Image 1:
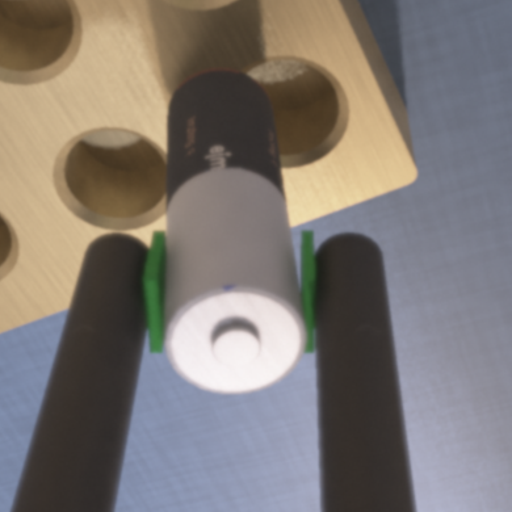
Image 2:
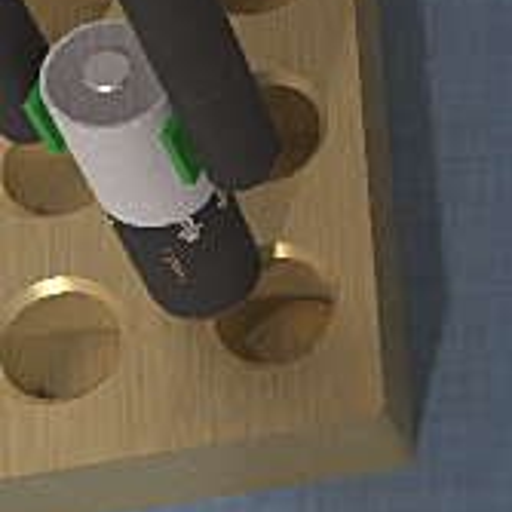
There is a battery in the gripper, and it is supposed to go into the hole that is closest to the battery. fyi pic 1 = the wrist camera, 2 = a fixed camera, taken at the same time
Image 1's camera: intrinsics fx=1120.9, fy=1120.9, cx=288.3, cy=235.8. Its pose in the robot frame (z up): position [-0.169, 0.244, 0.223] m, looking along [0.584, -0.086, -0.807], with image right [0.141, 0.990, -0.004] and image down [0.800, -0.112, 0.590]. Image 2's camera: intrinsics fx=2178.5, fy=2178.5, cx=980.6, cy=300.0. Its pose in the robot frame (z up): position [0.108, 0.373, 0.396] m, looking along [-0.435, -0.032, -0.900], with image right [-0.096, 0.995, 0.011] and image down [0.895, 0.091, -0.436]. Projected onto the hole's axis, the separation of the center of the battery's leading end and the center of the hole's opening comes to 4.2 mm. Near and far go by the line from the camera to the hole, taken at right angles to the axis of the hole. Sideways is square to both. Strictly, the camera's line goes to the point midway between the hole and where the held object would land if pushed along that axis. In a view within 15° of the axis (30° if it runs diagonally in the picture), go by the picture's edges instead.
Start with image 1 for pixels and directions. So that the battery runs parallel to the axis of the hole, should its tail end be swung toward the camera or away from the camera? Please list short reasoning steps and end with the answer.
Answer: If it were straight, the battery would be seen about 30° from end-on
It's seen about 29° from end-on
Its tail end leans 30 - 29 = 1° toward the camera, so its tip points away from the camera
Answer: Away
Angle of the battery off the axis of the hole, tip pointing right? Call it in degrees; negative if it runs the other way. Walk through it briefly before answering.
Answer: Tip at (220, 114)
50 mm back along its center line: (230, 263)
If it were straight, that would be at (203, 269)
The difference has a component of 26.5 px right
At about 6.16 px/mm, that's 26.5 / 6.16 = 4.3 mm
Its tail end leans asin(4.3 / 50) = 5° that way, so its tip points left
Answer: -5
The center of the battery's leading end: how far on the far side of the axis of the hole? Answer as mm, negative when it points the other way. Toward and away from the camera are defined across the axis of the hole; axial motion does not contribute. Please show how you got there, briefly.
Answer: Image 1: tip at (220, 114), hole at (284, 114)
Image 2: tip at (204, 270), hole at (270, 305)
Let g be the gap along the axis, d the offset away from image 1's camera, and s the offset to the right in image 1
s ≈ -12.9 mm
In image 1 it looks 0.3 mm out along the axis: 0.5 g + 0.87 d + 0.05 s = 0.3
In image 2 it looks 11.8 mm out along the axis: 0.51 g - 0.51 d - 0.69 s = 11.8
Solving: g = 4.3 mm, d = -1.4 mm
Answer: -1.4
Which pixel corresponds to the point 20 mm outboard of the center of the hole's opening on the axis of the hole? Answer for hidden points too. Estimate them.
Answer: (284, 167)
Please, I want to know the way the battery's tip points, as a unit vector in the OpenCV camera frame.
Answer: [-0.08, -0.57, 0.82]
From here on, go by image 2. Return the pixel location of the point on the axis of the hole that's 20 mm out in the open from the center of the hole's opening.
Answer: (239, 257)
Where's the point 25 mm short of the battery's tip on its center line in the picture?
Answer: (173, 207)
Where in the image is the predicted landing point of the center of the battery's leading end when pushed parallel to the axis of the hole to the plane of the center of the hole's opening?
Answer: (211, 280)
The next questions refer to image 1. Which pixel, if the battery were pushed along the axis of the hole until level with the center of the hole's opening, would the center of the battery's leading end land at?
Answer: (221, 104)
